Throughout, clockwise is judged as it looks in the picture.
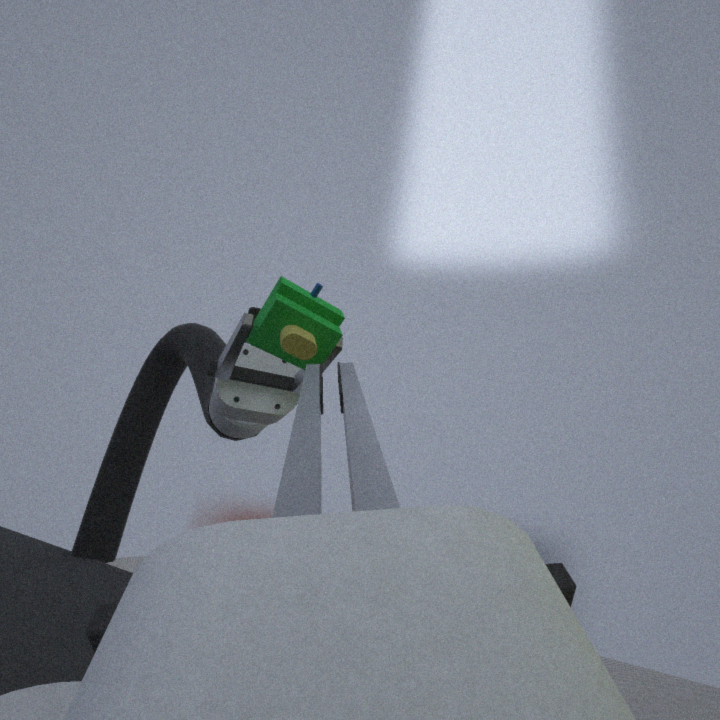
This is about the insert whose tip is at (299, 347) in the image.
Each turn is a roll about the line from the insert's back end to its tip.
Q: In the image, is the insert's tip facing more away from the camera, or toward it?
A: Toward

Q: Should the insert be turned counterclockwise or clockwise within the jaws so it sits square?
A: Counterclockwise

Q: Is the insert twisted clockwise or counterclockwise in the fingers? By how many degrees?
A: 14° clockwise
